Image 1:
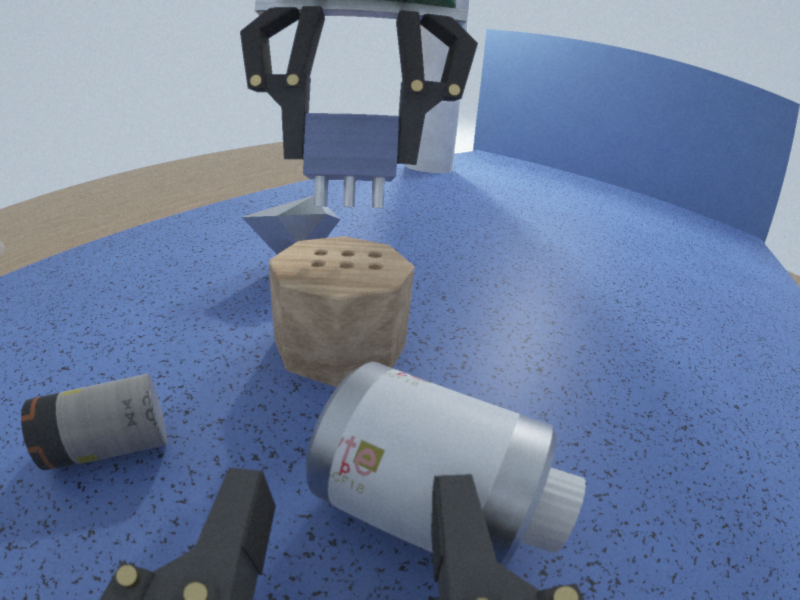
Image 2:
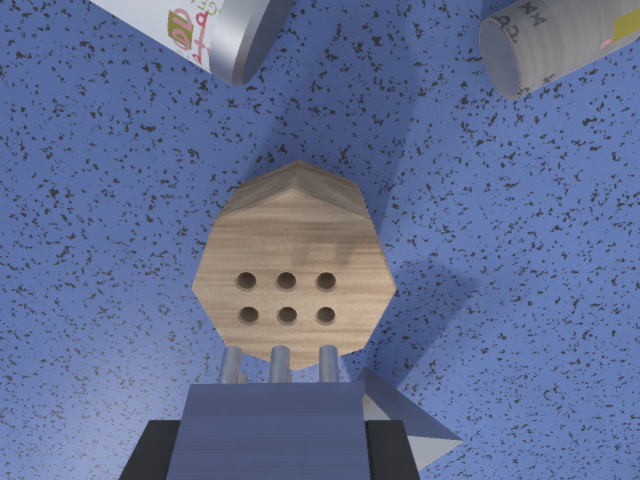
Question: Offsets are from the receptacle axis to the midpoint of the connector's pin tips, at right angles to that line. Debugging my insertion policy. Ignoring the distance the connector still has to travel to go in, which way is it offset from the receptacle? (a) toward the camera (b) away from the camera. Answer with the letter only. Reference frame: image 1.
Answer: b
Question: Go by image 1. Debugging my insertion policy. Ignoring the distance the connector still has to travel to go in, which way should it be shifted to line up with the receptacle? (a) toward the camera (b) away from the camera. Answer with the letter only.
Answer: a
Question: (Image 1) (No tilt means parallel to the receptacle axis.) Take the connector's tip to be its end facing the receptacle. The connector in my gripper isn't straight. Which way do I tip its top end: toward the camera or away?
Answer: Toward the camera.
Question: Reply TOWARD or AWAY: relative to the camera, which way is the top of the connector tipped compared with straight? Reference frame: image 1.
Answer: AWAY
